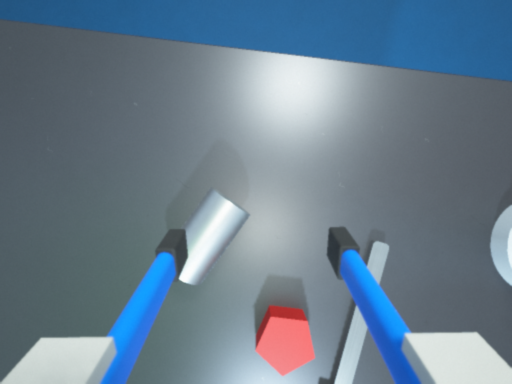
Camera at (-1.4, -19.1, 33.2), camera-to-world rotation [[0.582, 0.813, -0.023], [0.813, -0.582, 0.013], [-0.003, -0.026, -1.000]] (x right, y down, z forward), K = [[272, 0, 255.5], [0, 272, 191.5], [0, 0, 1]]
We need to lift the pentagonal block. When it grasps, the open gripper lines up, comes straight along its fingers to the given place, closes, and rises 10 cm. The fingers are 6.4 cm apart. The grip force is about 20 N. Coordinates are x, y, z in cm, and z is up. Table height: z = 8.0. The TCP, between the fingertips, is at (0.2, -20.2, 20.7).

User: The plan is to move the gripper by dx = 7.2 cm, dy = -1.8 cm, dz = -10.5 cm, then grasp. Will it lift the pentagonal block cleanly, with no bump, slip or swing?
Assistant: No

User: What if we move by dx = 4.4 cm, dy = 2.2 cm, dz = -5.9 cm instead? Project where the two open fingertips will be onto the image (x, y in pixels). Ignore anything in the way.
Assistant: (274, 263) and (369, 262)

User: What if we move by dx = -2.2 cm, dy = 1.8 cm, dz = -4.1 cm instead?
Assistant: (207, 186) and (312, 185)

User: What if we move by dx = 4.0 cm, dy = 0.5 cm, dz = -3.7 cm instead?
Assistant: (249, 283) and (357, 281)

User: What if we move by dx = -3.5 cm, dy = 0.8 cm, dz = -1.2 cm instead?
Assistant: (166, 174) and (293, 172)

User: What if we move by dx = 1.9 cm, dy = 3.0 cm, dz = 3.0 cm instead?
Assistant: (268, 253) and (452, 250)

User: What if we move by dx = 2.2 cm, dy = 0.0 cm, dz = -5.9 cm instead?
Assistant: (229, 255) and (324, 254)

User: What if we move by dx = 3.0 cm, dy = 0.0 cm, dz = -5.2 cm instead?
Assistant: (234, 268) and (334, 267)
